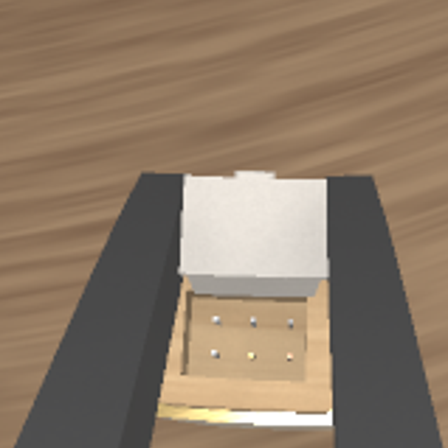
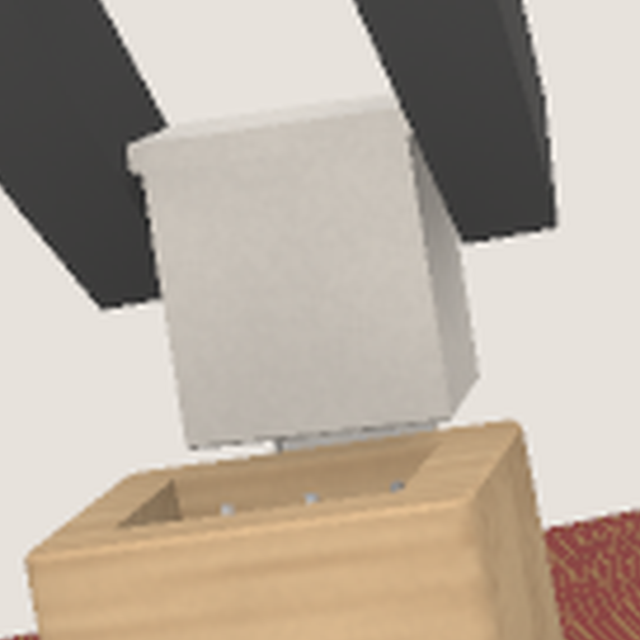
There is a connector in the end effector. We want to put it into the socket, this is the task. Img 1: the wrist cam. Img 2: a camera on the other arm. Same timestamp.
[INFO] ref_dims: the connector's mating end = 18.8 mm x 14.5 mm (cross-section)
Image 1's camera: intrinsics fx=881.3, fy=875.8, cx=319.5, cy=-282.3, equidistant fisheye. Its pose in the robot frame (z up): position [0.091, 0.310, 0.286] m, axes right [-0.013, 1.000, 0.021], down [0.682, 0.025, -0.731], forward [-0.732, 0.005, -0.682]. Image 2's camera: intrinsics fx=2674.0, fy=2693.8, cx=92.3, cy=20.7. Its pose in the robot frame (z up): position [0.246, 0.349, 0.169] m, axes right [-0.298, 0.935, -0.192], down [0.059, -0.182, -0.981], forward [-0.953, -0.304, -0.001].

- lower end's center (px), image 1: [255, 254]
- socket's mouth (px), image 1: [244, 336]
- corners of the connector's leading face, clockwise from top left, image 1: [198, 211], [313, 214], [314, 297], [195, 294]
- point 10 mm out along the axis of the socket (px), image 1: [241, 328]
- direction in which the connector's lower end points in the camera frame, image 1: [-0.06, 0.72, 0.69]
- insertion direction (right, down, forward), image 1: [-0.02, 0.73, 0.68]
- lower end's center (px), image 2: [336, 415]
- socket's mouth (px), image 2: [281, 484]
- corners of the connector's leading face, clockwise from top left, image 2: [186, 451], [232, 408], [480, 380], [452, 422]
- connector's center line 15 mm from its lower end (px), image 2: [303, 207]
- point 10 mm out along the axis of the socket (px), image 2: [252, 336]
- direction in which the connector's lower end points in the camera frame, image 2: [0.16, 0.99, 0.02]
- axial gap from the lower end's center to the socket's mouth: 1.7 mm
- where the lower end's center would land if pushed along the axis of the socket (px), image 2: [341, 438]
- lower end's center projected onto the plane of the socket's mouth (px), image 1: [255, 256]

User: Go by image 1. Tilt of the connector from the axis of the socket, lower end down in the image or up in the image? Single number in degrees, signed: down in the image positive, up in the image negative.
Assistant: -0.7

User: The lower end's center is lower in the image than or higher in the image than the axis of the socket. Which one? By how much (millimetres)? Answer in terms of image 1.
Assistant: 13.9 mm higher

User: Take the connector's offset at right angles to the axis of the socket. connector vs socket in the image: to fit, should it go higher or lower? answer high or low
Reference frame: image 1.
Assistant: low
